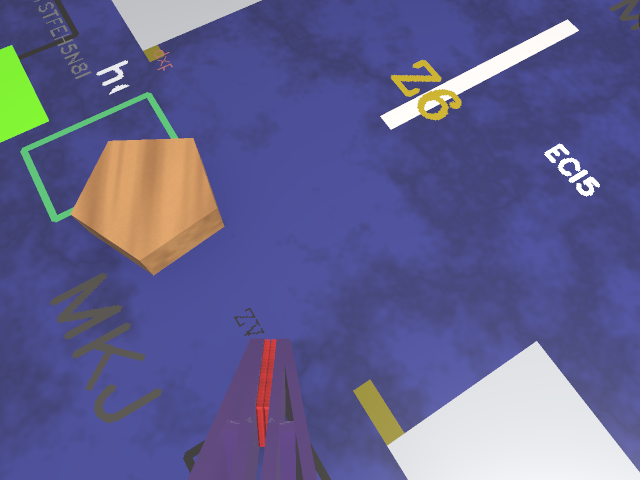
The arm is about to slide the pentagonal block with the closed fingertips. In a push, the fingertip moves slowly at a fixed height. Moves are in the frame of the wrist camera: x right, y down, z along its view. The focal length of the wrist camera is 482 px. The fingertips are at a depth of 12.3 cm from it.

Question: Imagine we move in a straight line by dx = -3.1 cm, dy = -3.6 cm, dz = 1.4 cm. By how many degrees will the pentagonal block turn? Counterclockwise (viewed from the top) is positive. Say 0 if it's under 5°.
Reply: 0

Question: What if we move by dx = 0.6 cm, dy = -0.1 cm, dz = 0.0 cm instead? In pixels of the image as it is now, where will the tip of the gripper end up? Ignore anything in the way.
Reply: (293, 355)

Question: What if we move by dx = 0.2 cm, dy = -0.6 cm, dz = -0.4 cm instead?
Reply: (277, 336)

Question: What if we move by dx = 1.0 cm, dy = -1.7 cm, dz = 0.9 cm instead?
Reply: (310, 289)

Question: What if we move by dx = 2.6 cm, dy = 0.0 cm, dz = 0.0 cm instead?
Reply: (372, 357)
